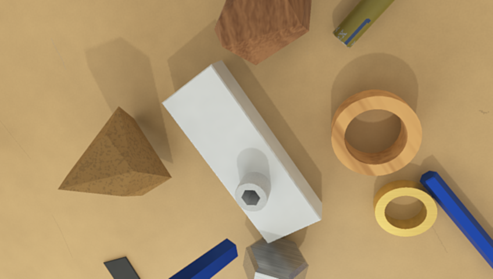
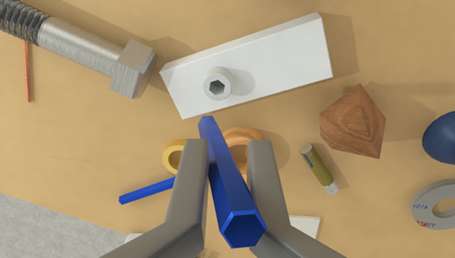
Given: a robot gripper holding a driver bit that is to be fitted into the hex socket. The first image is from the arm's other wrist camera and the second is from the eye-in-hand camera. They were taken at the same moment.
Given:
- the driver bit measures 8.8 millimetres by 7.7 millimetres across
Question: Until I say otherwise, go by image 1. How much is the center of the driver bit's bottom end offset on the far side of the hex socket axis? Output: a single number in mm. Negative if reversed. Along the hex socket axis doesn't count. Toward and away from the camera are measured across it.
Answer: -1
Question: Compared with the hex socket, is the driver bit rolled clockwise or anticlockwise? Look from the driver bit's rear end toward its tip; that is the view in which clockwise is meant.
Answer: clockwise
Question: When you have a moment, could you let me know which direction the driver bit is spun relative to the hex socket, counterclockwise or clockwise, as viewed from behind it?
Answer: Clockwise
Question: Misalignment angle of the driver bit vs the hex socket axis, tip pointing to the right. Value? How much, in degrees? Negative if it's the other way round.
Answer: 21.9
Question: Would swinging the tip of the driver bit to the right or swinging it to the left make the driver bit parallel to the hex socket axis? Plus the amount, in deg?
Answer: left, 21.9°
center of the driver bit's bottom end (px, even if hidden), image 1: (229, 248)
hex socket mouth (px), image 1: (250, 197)
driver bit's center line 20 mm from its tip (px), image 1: (192, 276)
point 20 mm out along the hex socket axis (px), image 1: (240, 221)
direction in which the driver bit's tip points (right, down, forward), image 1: [0.55, -0.17, 0.82]
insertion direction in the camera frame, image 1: [0.23, -0.35, 0.91]
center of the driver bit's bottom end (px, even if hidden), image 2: (207, 123)
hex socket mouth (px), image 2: (216, 87)
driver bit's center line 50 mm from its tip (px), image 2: (221, 165)
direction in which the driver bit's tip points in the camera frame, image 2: [-0.15, -0.25, 0.96]
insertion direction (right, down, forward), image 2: [0.09, -0.53, 0.85]
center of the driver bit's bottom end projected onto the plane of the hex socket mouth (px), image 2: (217, 88)
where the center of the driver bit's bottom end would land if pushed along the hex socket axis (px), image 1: (251, 196)
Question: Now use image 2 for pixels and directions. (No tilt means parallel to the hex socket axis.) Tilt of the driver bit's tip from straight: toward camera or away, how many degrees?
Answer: Away, 20.4°
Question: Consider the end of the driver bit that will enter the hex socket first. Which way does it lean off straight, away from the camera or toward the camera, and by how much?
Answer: Away from the camera, 20.4°
